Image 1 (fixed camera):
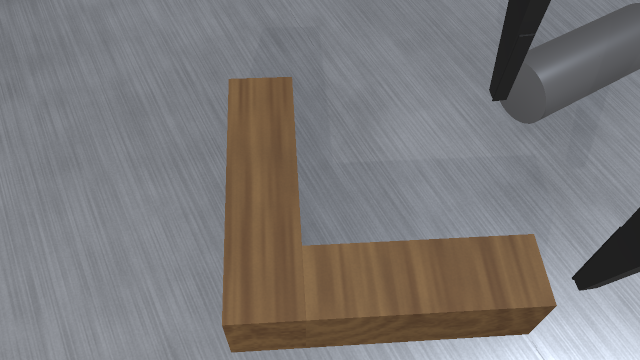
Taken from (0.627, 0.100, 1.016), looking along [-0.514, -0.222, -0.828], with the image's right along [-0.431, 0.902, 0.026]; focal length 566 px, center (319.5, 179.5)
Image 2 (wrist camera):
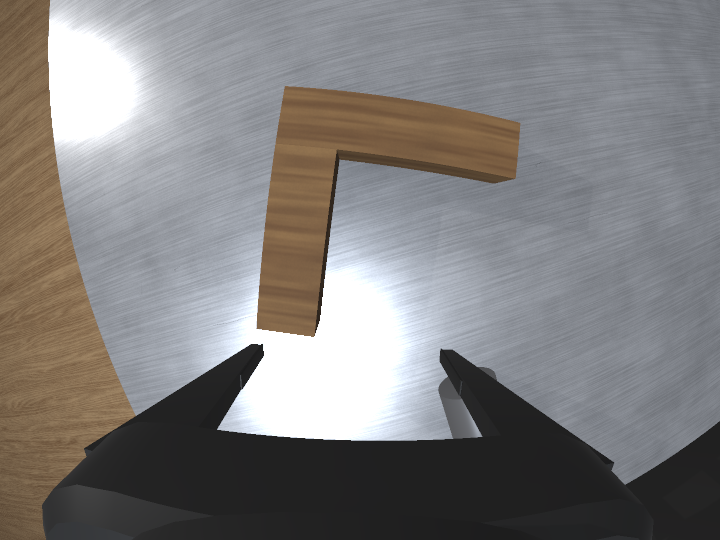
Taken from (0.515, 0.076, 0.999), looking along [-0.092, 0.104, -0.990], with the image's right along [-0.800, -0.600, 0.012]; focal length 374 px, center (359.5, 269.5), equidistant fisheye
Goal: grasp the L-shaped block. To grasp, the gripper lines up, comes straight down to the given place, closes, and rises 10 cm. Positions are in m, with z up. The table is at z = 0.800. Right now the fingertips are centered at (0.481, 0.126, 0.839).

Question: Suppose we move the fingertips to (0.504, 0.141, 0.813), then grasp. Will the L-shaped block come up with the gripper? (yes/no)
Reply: no
